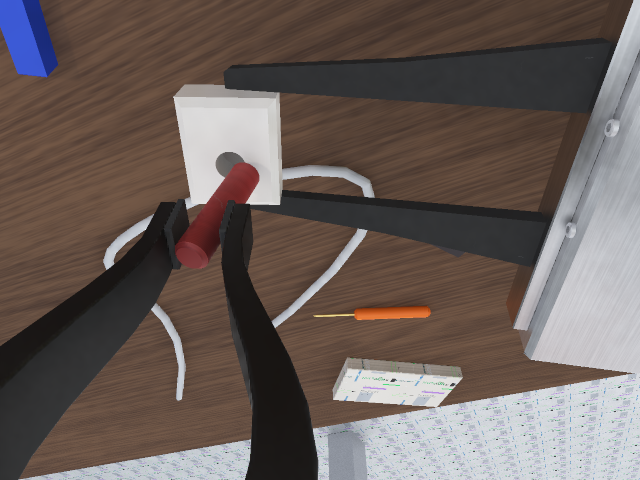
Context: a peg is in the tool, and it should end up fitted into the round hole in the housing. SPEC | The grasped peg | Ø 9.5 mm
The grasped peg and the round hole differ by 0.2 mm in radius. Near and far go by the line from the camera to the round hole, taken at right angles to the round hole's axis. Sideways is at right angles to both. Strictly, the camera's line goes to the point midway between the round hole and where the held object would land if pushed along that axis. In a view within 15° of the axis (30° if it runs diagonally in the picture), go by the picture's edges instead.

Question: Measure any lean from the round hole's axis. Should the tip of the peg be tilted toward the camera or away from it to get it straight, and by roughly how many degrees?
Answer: Away from the camera, 11.5°
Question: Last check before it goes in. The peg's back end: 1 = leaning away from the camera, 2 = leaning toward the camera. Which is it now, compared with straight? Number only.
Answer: 1
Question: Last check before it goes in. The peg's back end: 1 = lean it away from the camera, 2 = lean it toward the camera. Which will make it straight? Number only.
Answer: 2
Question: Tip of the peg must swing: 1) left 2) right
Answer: 1
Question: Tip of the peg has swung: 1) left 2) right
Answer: 2
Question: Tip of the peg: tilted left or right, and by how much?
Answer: Right by 10.4°
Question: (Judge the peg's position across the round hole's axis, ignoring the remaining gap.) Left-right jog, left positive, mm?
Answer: 6 mm
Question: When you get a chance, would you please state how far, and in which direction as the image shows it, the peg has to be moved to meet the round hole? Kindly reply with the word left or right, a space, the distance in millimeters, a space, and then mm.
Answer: left 6 mm
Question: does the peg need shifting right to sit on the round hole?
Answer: no
